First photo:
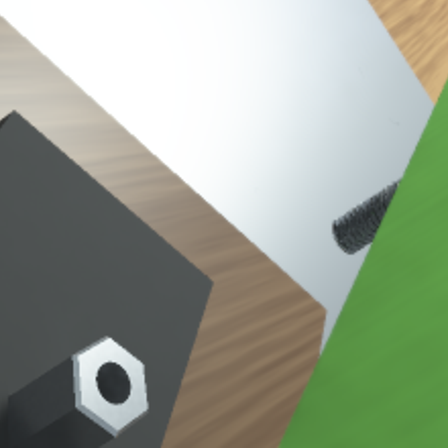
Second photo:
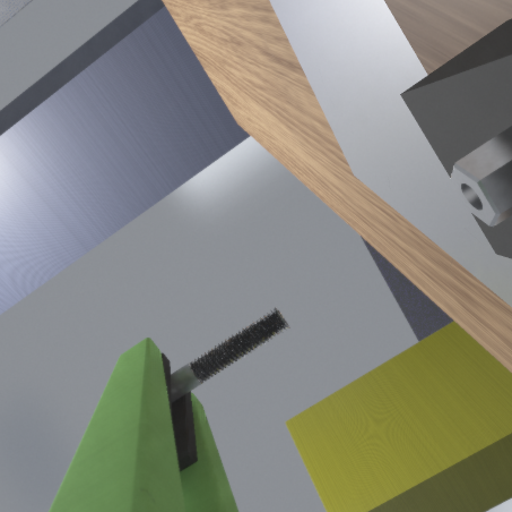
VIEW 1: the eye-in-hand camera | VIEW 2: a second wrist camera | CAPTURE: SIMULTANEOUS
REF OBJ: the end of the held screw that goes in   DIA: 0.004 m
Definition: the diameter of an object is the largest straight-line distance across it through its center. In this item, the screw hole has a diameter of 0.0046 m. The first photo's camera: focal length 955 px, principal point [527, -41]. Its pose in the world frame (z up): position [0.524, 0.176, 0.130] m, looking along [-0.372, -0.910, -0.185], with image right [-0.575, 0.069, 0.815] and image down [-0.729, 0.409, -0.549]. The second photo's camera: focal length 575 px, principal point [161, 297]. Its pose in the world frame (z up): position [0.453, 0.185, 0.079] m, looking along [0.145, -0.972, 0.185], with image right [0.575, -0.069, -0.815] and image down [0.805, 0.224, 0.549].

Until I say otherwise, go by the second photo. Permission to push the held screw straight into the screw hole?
Yes. It's lined up and straight, so guide it straight in.
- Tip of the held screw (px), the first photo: [343, 237]
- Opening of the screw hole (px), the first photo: [113, 383]
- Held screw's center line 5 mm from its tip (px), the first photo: [382, 212]
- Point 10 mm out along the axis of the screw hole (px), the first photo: [183, 338]
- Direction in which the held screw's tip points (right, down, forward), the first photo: [-0.81, 0.55, 0.19]
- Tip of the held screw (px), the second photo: [283, 317]
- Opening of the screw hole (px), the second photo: [471, 196]
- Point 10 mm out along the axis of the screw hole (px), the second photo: [408, 236]
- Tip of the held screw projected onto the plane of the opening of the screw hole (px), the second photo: [471, 196]
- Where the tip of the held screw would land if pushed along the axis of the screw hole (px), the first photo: [113, 383]
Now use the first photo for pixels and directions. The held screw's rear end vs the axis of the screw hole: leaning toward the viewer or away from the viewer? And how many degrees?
0°
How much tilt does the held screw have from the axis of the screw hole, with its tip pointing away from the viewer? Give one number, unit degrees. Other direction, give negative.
0
